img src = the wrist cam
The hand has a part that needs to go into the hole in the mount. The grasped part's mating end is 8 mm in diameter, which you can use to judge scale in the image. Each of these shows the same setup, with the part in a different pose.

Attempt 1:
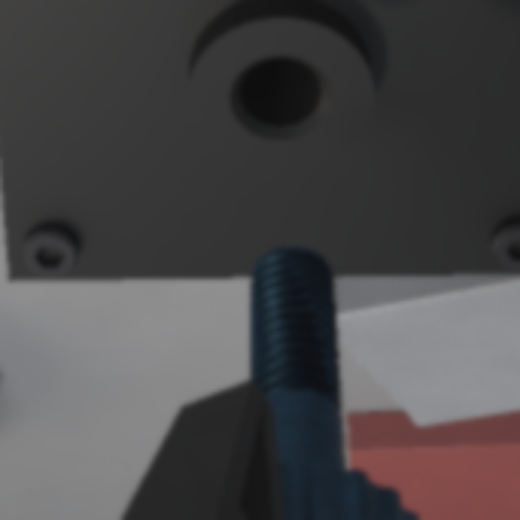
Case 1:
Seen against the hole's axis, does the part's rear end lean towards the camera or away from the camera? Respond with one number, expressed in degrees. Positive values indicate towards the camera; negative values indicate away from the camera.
-2

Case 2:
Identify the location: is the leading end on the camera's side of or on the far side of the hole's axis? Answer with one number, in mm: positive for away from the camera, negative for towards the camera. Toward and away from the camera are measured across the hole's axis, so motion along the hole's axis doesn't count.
0

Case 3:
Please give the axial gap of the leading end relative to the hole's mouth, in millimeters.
26 mm

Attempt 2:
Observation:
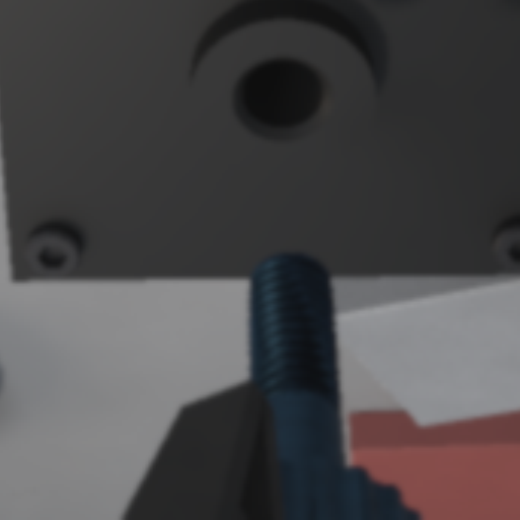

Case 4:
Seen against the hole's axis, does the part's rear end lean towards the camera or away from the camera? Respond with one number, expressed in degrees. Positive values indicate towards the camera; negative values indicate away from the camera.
0

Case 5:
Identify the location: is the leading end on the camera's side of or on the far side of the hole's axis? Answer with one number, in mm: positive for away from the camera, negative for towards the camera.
0

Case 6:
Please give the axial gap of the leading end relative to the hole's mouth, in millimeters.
27 mm

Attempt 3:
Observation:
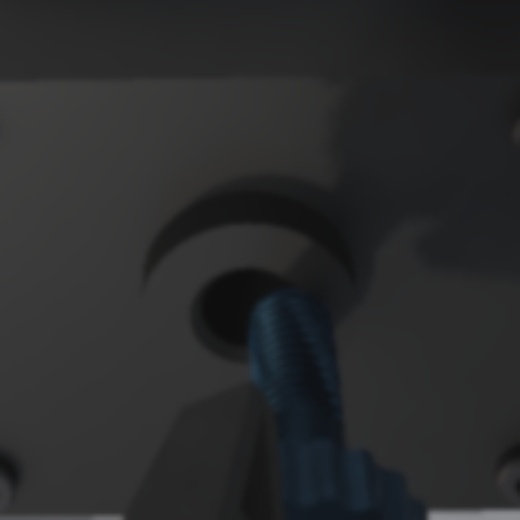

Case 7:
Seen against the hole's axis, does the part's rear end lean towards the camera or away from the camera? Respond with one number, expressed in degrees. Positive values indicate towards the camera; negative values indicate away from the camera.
+7

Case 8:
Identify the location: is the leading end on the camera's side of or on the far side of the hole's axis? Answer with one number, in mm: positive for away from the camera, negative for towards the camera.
+1

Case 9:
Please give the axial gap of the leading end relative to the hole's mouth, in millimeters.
1 mm

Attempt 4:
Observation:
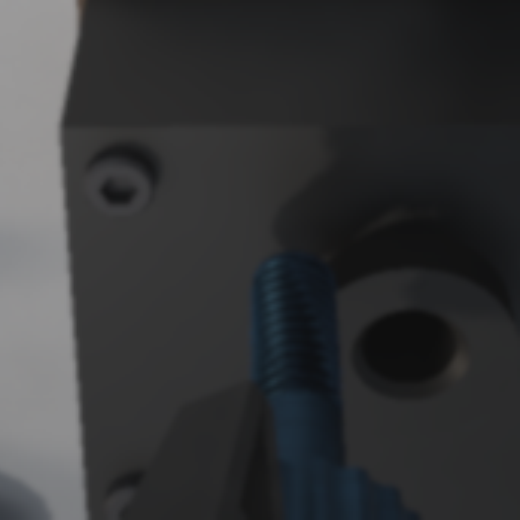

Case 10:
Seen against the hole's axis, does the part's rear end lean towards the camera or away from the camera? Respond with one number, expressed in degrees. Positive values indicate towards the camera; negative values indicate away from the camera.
0

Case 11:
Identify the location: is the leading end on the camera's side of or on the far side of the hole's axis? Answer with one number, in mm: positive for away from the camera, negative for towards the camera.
-10

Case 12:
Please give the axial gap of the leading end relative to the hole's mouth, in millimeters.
0 mm

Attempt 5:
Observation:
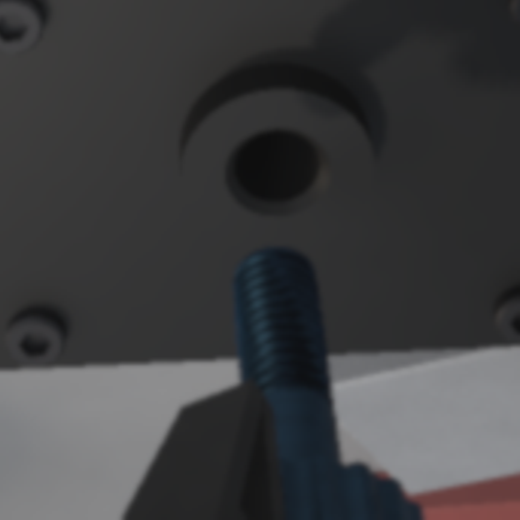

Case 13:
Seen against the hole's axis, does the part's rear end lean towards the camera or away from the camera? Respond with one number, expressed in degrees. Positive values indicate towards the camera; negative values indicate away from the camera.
-2

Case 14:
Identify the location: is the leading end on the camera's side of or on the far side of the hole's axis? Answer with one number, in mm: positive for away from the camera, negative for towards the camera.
-3

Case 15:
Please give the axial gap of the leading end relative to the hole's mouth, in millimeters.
18 mm

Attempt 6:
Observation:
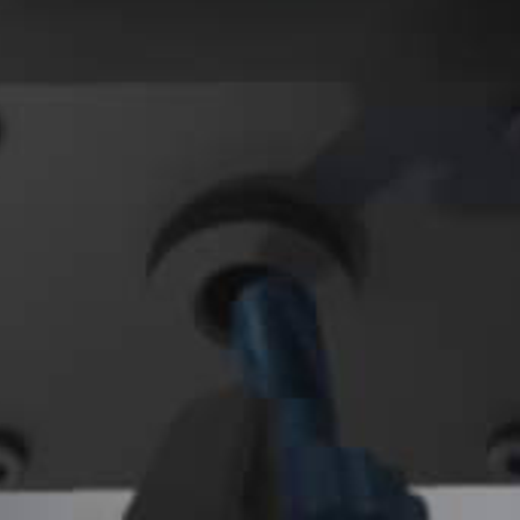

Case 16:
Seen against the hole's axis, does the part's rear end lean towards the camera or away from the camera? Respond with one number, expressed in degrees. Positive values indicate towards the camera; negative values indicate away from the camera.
+7

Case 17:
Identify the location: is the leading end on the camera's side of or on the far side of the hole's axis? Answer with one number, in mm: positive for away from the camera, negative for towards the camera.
-4

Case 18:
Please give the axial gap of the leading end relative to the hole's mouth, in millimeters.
5 mm

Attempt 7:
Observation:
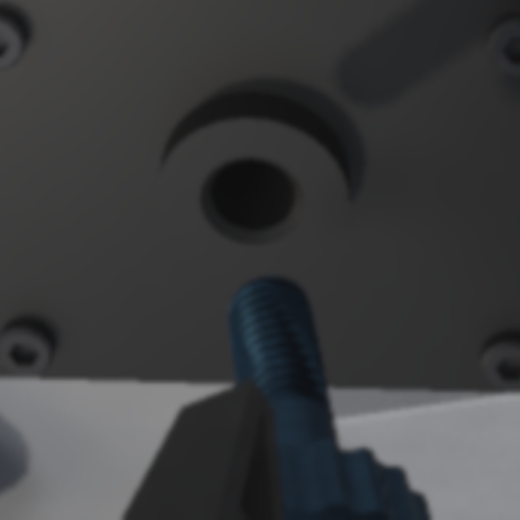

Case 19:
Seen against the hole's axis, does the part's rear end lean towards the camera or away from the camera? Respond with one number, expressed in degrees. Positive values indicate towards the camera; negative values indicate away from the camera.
+6

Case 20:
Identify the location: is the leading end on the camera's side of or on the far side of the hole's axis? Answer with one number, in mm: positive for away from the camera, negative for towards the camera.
-3

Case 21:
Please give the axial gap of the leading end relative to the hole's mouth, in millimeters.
18 mm

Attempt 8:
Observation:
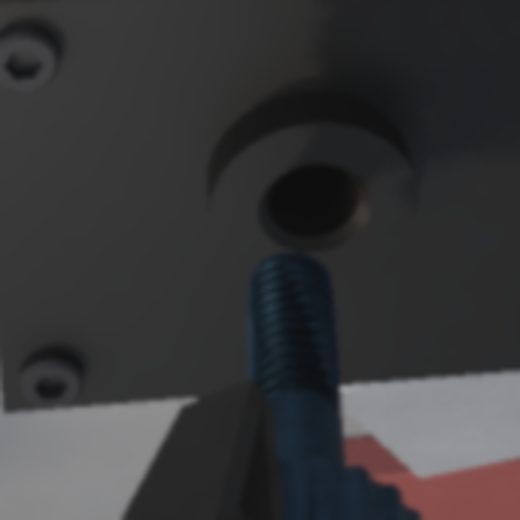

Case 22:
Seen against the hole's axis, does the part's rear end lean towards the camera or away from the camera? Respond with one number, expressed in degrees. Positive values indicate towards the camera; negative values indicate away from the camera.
+3

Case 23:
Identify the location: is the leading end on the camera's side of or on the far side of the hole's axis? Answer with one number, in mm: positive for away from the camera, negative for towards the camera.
+1

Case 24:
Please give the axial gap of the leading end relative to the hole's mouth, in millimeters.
8 mm
